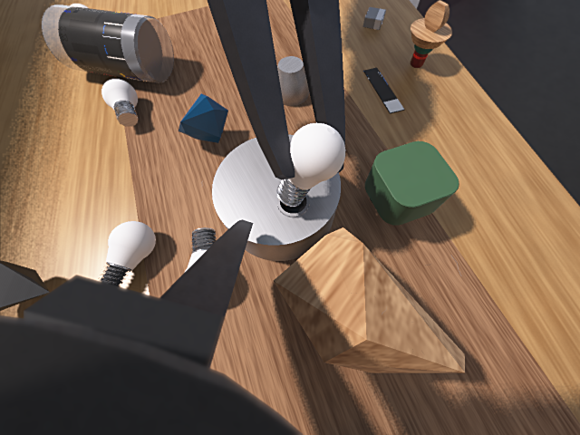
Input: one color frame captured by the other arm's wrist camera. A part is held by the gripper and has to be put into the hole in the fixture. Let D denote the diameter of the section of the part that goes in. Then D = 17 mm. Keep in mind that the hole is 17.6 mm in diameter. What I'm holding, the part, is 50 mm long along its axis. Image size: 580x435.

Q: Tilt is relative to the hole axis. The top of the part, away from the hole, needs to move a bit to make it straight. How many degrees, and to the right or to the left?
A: 26° to the left
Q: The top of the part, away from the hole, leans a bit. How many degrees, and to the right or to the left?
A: 26° to the right
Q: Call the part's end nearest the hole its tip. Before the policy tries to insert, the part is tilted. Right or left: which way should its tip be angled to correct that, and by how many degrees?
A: Right, 26 degrees
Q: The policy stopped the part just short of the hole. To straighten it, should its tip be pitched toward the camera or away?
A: Its tip should be pitched away from the camera.
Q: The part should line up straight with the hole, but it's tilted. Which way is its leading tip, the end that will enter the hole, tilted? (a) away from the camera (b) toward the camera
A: b
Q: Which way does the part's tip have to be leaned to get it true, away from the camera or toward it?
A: Away
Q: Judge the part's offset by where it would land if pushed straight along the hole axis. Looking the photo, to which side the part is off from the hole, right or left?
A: Left
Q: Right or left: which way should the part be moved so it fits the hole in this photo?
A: right
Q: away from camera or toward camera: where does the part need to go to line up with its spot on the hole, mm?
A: away from camera, 2.2 mm
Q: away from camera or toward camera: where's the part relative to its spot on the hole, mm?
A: toward camera, 2.2 mm
